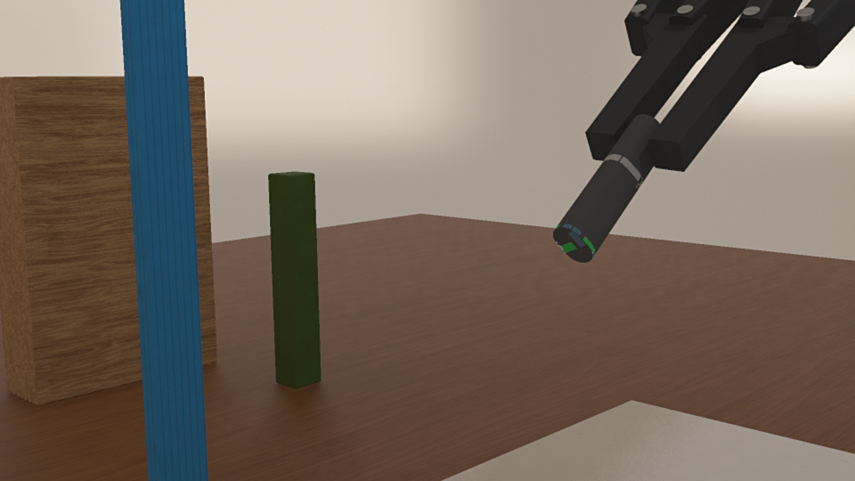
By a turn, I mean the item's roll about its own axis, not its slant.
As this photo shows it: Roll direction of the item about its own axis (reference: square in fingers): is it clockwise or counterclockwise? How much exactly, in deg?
Counterclockwise, 30°

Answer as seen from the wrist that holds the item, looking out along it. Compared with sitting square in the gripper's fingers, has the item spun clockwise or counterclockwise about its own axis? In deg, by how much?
Clockwise, 30°

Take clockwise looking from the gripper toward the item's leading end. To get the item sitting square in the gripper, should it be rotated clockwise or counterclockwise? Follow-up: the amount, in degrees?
Counterclockwise, 30°
